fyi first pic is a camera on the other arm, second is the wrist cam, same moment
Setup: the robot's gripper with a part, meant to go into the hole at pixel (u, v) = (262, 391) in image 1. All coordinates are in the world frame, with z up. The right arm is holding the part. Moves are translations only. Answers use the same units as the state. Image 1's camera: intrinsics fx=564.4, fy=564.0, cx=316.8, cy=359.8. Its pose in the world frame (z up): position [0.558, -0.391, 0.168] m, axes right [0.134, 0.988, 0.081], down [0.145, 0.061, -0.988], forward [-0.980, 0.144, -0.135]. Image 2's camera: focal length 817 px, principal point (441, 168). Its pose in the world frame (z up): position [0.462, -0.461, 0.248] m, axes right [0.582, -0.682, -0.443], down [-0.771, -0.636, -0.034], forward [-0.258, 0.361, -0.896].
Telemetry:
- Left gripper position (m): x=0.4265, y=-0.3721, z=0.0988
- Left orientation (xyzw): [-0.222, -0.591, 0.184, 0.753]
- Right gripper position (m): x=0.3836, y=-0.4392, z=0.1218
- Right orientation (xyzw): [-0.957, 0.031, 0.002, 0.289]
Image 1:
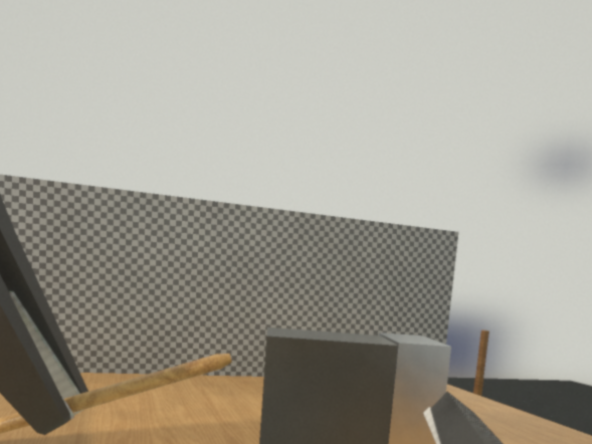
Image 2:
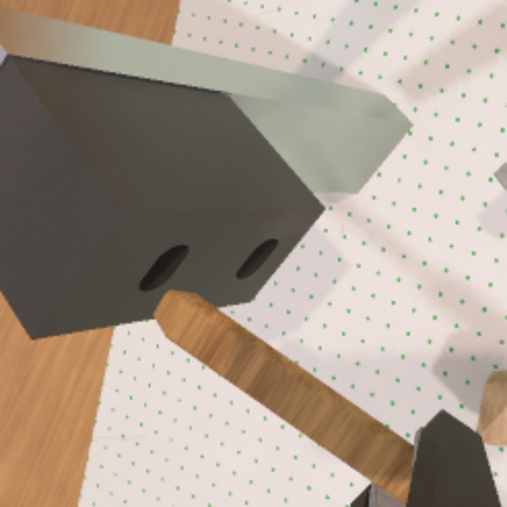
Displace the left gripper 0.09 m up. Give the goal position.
x=0.4265, y=-0.3721, z=0.1888
